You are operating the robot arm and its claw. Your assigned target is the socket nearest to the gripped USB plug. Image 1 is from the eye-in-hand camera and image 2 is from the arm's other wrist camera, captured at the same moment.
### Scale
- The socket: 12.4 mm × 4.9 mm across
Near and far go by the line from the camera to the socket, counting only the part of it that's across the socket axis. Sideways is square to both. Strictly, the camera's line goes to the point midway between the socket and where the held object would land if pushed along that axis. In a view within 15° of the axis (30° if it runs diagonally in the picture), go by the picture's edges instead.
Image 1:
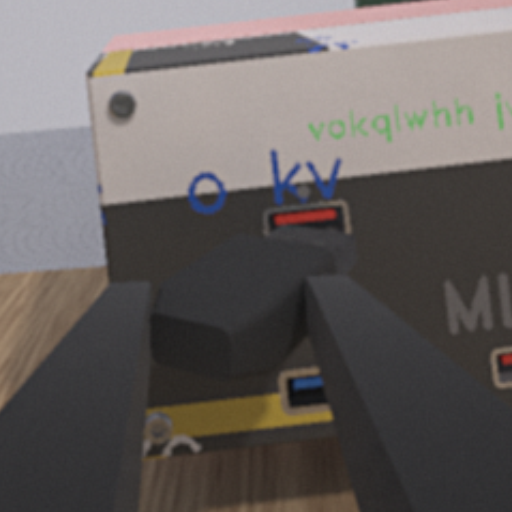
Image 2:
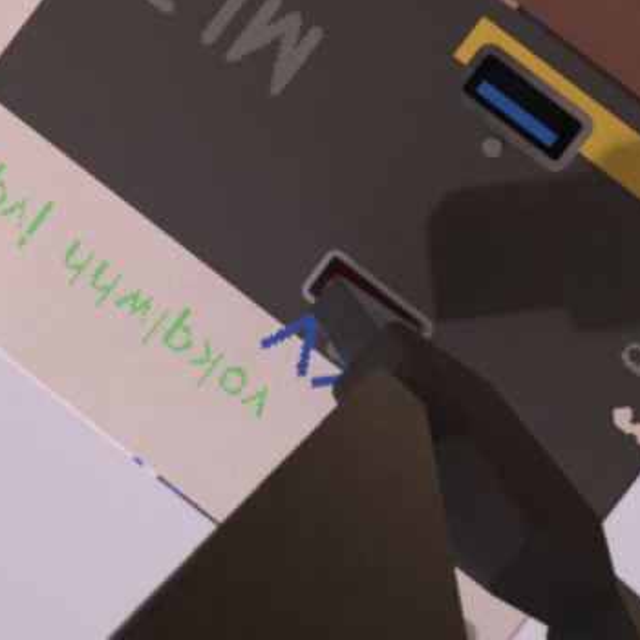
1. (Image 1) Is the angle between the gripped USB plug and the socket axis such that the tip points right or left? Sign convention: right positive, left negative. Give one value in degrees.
31
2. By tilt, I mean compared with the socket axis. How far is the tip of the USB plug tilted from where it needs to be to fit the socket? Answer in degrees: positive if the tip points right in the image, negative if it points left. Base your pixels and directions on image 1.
+31°
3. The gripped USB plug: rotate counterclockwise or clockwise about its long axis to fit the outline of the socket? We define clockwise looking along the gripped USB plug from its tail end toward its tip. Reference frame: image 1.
counterclockwise
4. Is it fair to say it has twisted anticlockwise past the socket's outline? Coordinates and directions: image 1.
No
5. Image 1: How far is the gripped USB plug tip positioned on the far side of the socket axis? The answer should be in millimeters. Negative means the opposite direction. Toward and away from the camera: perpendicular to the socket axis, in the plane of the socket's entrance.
0.9
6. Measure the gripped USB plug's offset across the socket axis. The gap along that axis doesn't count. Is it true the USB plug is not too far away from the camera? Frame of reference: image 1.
No
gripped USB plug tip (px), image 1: [319, 243]
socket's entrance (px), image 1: [306, 223]
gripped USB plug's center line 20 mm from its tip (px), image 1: [258, 291]
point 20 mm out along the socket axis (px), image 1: [329, 264]
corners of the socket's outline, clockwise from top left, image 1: [266, 213], [343, 204], [346, 234], [270, 243]
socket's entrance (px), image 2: [367, 309]
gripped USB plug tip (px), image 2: [362, 318]
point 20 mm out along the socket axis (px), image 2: [352, 359]
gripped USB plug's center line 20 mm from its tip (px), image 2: [451, 441]
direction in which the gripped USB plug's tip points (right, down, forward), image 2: [-0.41, -0.32, 0.86]
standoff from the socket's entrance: 8.0 mm
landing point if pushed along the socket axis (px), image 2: [368, 300]
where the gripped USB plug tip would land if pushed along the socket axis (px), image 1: [310, 228]
